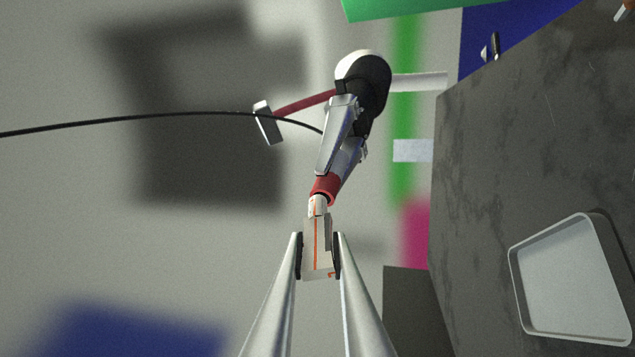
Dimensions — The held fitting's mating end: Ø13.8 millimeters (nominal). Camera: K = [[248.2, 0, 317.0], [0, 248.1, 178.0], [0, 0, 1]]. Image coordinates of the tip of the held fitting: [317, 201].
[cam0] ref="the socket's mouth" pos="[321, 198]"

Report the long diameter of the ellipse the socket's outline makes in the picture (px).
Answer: 19 px
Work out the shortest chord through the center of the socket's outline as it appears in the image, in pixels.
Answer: 12 px
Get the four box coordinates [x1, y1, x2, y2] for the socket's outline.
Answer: [313, 191, 330, 204]
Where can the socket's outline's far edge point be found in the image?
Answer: [319, 203]
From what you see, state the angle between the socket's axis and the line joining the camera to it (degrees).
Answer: 51 degrees
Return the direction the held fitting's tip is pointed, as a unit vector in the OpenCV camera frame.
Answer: [0.00, -0.54, 0.84]
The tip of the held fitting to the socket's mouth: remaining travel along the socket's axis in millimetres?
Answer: 10 mm
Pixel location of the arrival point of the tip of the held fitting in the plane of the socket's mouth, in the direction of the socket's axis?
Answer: [321, 192]
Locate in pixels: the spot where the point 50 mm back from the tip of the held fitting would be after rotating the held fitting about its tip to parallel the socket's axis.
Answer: [294, 259]
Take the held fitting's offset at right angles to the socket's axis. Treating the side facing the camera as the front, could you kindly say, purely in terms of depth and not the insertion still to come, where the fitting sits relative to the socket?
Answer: In front of it
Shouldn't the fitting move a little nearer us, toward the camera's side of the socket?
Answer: No
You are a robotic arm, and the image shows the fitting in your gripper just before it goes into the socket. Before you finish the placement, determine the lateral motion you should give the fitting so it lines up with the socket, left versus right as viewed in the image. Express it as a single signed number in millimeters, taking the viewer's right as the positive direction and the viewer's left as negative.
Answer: +2 mm
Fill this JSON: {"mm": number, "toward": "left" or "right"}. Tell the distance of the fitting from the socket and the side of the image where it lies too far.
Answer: {"mm": 2, "toward": "left"}
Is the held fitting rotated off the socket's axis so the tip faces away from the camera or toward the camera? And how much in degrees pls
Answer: away, 16 degrees
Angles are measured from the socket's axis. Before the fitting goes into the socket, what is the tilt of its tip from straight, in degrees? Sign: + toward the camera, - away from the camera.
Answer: -16°
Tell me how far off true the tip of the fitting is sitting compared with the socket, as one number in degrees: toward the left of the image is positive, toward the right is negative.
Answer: 14°
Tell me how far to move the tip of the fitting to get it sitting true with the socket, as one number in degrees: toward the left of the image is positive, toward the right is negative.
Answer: -14°
